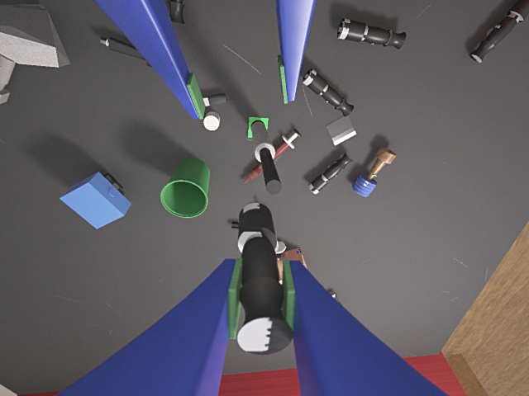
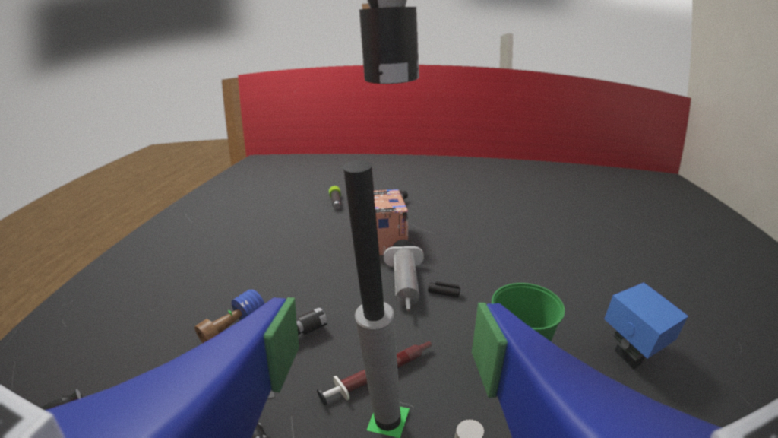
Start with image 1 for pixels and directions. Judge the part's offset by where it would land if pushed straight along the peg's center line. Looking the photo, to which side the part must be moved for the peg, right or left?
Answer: Right
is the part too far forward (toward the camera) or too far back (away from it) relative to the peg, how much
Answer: too far back, 1.6 mm
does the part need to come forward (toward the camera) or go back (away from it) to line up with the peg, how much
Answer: forward, 1.6 mm
